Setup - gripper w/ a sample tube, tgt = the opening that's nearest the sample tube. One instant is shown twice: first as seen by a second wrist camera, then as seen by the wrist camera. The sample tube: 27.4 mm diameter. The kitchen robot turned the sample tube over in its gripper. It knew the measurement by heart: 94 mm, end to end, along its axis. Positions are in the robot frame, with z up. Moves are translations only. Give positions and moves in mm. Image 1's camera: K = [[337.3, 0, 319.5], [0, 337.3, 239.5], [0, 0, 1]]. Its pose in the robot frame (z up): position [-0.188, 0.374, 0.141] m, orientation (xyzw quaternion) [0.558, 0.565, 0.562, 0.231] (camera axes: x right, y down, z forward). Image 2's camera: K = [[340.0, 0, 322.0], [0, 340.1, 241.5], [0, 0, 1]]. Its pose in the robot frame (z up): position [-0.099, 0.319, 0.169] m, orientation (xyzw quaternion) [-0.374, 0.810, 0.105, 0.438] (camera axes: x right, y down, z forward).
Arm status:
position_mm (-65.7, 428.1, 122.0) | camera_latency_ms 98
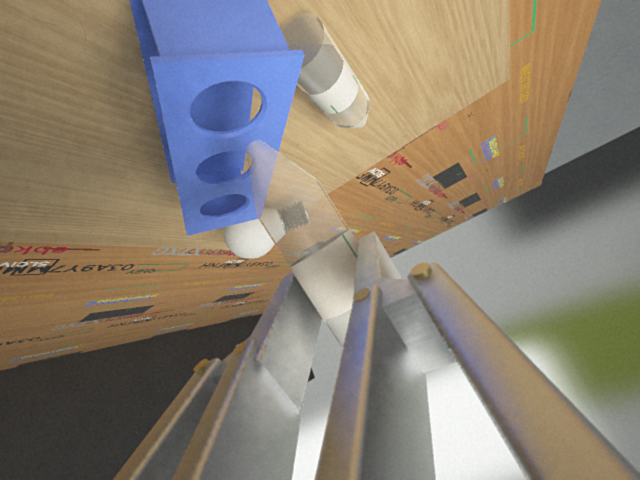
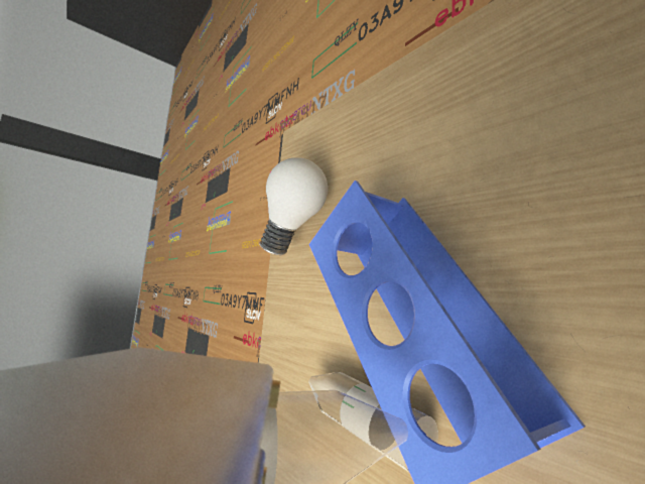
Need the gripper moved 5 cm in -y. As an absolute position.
(-65.7, 378.1, 122.0)
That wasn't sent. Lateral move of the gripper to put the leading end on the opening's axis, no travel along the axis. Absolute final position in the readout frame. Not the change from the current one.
(-60.8, 424.8, 122.0)
